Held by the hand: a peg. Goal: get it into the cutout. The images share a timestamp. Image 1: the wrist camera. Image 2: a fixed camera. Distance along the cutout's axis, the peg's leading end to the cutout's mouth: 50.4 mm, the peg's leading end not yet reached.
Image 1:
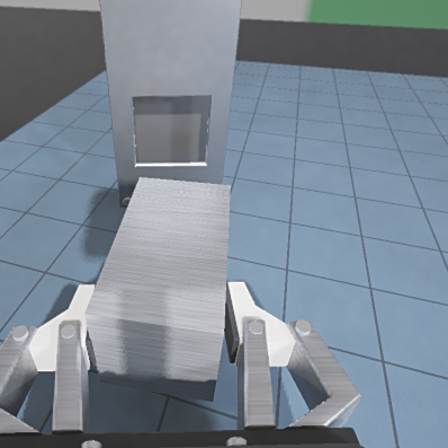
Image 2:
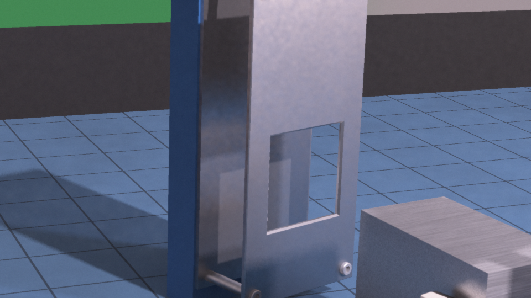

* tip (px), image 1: (183, 216)
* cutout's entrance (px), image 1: (171, 132)
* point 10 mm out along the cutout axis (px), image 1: (171, 140)
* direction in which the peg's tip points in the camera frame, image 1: [0.17, -0.59, 0.79]
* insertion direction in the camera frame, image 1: [-0.02, -0.59, 0.80]
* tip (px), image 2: (399, 251)
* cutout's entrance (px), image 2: (306, 176)
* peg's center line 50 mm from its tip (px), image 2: (482, 295)
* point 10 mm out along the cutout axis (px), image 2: (322, 182)
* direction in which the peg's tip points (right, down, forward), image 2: [-0.52, -0.25, 0.82]
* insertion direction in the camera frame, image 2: [-0.67, -0.22, 0.71]
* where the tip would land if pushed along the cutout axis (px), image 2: (311, 219)
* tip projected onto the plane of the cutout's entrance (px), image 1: (178, 162)
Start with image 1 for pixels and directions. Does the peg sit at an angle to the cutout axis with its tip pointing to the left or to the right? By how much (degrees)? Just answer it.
right, 11 degrees
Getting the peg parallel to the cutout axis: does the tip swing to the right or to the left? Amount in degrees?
left, 11 degrees
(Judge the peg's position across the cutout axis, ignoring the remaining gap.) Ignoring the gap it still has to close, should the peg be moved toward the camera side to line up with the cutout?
Yes
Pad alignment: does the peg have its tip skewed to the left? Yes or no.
no
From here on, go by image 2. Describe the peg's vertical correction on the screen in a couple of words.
Move it up
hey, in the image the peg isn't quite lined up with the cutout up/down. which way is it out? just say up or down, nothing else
down
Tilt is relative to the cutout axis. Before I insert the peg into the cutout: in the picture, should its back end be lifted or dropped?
Lifted
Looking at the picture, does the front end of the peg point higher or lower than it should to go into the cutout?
higher
